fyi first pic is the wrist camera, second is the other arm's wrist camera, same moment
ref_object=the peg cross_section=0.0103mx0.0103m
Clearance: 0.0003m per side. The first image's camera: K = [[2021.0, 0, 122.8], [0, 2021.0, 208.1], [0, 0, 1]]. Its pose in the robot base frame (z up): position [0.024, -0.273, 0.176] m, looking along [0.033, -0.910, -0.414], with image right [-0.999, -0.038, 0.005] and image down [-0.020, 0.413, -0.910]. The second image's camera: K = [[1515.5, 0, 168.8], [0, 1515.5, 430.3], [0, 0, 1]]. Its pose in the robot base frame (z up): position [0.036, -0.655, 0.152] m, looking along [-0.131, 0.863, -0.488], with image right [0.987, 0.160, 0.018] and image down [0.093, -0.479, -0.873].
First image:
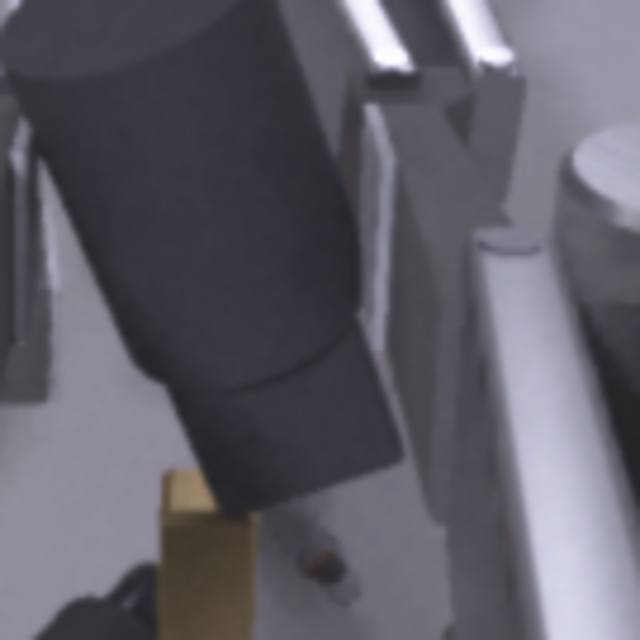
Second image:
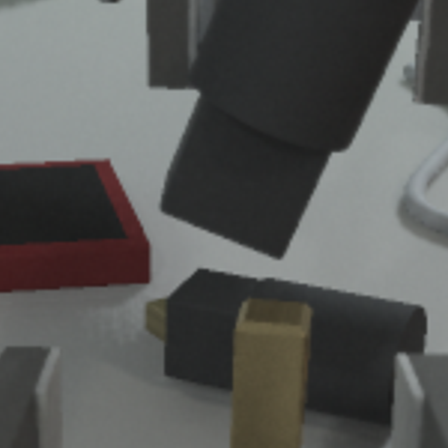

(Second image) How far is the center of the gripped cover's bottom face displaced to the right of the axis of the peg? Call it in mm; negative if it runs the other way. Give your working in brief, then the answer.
Leading end at (222, 216), peg at (274, 311)
Gap along the axis ≈ 11.0 mm
Pushed straight on, it lands at (220, 285)
Its miss has a component of 55.5 px to the left
Scale that way ≈ 6.81 px/mm
Offset = 55.5 / 6.81 = 8.1 mm
Answer: -8.1

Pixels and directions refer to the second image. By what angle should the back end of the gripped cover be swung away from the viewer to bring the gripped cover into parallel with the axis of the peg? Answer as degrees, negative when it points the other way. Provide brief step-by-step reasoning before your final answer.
If it were straight, the gripped cover would be seen about 69° from end-on
It's seen about 73° from end-on
Its back end leans 73 - 69 = 4° away from the viewer, so its leading end points toward the viewer
Answer: -4

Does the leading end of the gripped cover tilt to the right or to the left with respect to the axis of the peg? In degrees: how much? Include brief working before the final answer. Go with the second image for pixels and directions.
Leading end at (222, 216)
30 mm back along its center line: (307, 23)
If it were straight, that would be at (230, 8)
The difference has a component of 77.7 px to the right
At about 7.32 px/mm, that's 77.7 / 7.32 = 10.6 mm
Its back end leans asin(10.6 / 30) = 21° that way, so its leading end points to the left
Answer: Left, 21 deg

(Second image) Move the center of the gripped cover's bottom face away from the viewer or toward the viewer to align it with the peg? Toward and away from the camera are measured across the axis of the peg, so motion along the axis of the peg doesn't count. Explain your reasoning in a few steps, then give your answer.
The second image: leading end at (222, 216), peg at (274, 311)
The first image: leading end at (301, 439), peg at (209, 489)
Let g be the gap along the axis, d the offset away from the second image's camera, and s the offset to the right in the second image
s ≈ -8.1 mm
In the second image it looks 13.5 mm out along the axis: 0.91 g + 0.42 d + 0.01 s = 13.5
In the first image it looks 5.3 mm out along the axis: 0.85 g - 0.53 d - 0.06 s = 5.3
Solving: g = 11.0 mm, d = 8.5 mm
Answer: Toward
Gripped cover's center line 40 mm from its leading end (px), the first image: (166, 99)
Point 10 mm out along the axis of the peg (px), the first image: (211, 407)
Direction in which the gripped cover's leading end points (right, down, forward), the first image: [0.35, 0.82, 0.45]
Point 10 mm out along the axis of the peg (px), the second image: (278, 247)
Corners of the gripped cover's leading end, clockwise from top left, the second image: (166, 173), (281, 220), (282, 262), (157, 211)
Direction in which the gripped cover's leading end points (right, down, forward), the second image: [-0.37, 0.82, 0.43]
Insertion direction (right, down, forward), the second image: [-0.02, 0.87, 0.49]
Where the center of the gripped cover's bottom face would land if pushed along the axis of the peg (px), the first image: (296, 532)
